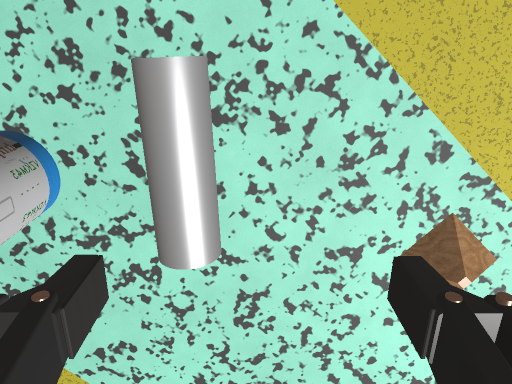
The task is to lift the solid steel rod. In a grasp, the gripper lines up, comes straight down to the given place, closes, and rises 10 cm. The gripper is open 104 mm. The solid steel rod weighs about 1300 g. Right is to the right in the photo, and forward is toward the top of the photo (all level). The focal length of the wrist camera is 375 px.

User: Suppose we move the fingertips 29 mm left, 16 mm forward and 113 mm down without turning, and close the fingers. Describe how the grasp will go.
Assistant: It's held firmly, and lifts cleanly.

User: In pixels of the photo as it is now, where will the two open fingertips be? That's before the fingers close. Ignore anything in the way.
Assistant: (121, 155) and (286, 157)

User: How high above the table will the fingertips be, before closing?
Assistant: 9 mm

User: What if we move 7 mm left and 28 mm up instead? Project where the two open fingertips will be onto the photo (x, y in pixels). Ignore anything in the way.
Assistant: (46, 330) and (398, 330)

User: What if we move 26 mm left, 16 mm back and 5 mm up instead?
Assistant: (36, 322) and (320, 323)

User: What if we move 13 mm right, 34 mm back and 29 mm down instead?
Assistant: (167, 305) and (387, 305)

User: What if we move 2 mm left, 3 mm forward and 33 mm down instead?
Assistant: (129, 230) and (361, 231)

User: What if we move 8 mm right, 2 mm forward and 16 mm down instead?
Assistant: (139, 250) and (396, 251)

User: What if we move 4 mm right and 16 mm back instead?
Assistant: (123, 314) and (395, 314)

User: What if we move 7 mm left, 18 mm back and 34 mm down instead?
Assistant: (122, 268) and (344, 269)

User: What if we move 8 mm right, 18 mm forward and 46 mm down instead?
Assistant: (155, 188) and (378, 189)
